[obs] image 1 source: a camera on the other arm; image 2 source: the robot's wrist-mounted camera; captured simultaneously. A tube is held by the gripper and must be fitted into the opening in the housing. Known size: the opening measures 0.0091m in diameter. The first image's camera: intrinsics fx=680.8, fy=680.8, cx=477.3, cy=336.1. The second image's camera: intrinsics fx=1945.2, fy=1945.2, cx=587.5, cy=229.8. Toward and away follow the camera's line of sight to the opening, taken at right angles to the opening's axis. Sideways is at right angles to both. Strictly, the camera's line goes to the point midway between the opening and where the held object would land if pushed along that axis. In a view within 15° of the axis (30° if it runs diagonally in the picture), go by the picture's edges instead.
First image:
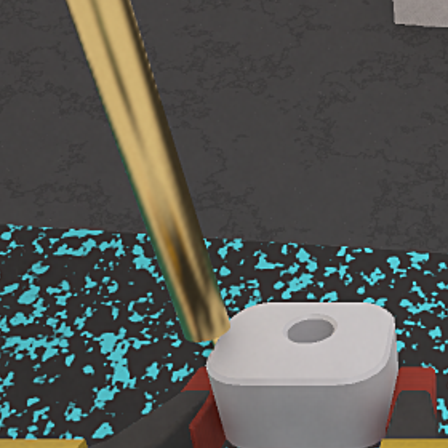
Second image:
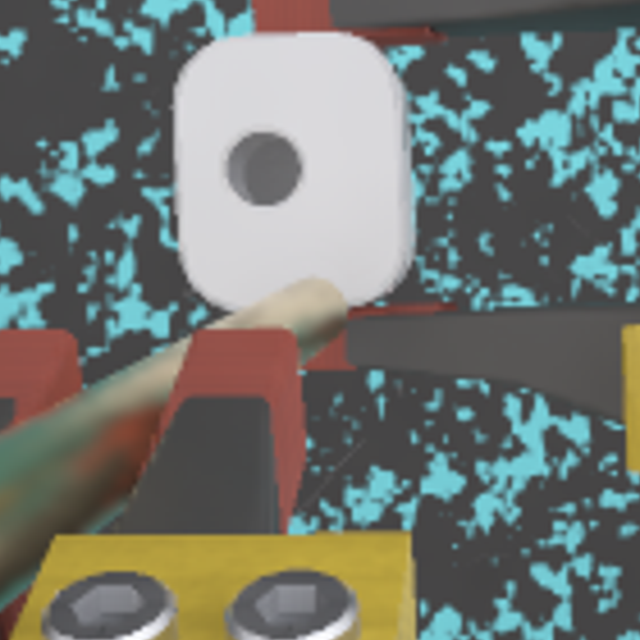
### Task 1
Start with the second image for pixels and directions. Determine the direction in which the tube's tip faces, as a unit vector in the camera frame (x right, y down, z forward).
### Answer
[0.00, -0.05, 1.00]

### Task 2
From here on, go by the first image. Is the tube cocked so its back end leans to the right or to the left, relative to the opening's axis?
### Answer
left

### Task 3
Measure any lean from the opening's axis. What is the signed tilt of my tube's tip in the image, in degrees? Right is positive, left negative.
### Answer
3°

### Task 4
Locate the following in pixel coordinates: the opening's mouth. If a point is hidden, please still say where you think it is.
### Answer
(310, 328)

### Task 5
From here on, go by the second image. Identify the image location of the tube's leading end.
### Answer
(313, 312)

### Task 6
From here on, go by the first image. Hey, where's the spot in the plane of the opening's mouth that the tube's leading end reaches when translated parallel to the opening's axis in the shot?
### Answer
(211, 344)

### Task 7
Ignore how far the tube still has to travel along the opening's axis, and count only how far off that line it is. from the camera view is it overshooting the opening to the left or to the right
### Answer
to the left

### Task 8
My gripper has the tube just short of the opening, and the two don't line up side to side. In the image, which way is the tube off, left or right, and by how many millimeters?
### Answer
Left, 18.3 mm

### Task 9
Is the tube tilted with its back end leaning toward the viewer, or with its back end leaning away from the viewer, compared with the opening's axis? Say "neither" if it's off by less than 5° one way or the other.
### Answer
neither

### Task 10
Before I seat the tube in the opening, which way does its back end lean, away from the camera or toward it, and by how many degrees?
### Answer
Away from the camera, by 3 degrees.

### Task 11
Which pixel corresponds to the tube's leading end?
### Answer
(207, 330)

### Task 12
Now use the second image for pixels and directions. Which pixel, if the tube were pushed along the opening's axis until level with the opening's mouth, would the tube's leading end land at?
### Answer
(316, 311)

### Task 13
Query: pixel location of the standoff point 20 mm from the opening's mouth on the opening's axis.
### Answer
(237, 159)

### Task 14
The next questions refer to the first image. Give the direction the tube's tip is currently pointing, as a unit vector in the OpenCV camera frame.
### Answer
[0.07, 0.84, 0.53]

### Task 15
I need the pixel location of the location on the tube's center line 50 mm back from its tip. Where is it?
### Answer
(111, 41)

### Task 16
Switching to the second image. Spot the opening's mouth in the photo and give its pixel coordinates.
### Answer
(262, 168)

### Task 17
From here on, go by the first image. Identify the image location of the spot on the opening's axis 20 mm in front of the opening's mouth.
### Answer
(294, 235)

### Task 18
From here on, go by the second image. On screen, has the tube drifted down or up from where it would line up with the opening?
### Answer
Down

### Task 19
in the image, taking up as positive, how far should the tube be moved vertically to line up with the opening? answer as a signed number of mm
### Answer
+17.2 mm

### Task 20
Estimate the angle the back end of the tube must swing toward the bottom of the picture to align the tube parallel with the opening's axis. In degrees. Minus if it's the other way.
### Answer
-4

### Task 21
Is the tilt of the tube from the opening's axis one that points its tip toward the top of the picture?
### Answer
yes
